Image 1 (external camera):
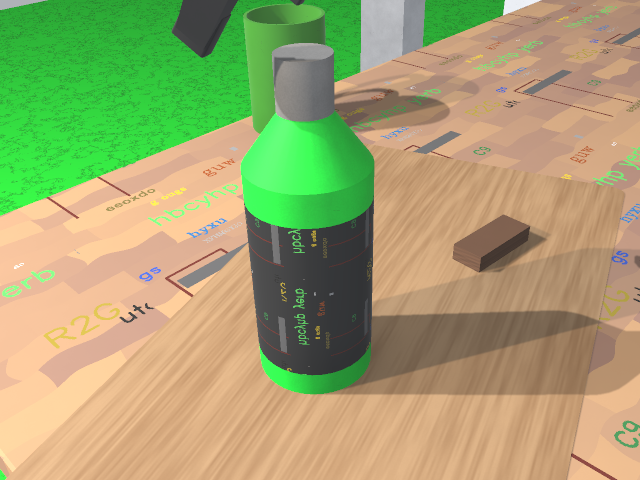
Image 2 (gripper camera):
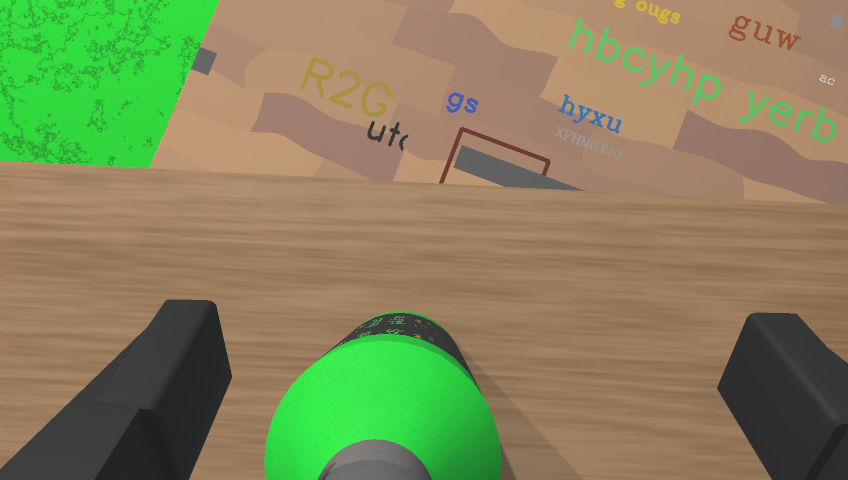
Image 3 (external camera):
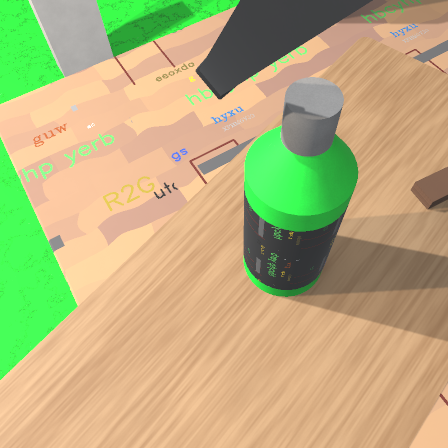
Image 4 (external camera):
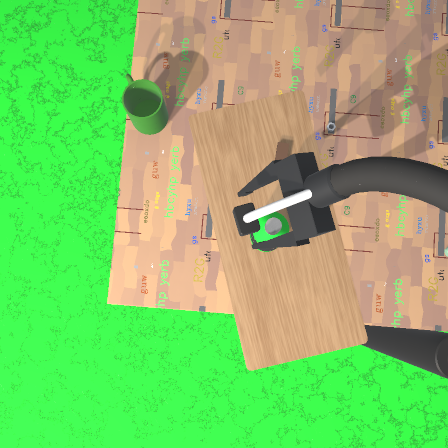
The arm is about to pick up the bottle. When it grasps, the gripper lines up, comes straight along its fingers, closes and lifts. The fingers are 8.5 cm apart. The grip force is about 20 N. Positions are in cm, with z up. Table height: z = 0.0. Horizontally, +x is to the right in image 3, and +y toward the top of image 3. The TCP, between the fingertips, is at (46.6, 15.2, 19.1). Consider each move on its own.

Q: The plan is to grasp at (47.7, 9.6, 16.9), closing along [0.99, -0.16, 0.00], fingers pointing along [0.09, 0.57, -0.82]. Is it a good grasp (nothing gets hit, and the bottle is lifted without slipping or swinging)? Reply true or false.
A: false

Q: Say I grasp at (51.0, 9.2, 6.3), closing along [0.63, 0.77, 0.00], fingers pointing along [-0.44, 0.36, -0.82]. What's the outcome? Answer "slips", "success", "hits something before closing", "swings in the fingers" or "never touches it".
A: hits something before closing

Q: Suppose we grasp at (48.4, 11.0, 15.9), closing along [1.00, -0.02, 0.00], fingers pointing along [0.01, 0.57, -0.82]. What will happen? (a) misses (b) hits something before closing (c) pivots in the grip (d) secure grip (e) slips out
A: d

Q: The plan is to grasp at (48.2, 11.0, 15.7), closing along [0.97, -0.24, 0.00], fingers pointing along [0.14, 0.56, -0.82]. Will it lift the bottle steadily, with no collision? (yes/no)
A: yes

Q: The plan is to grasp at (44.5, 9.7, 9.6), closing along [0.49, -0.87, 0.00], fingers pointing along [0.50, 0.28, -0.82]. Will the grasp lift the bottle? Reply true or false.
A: false

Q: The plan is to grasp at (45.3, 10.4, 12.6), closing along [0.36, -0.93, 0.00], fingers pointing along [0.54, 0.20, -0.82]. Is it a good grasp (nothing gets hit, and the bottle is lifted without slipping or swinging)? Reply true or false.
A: false

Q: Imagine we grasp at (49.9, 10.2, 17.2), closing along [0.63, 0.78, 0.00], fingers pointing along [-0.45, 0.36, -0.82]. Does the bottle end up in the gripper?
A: No

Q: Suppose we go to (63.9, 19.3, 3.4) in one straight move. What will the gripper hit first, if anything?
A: The bottle

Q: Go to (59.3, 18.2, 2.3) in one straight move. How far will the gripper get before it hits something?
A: About 3.0 cm

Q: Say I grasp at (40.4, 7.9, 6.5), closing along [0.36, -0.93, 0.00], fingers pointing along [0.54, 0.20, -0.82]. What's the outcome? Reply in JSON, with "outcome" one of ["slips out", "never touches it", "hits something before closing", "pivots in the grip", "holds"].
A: {"outcome": "never touches it"}

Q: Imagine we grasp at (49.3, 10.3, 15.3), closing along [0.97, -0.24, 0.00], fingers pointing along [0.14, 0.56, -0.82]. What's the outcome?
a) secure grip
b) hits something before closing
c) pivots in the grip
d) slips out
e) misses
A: a

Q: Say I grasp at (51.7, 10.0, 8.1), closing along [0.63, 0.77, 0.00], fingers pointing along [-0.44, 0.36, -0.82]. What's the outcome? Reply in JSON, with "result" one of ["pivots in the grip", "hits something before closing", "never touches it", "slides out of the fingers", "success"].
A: {"result": "hits something before closing"}
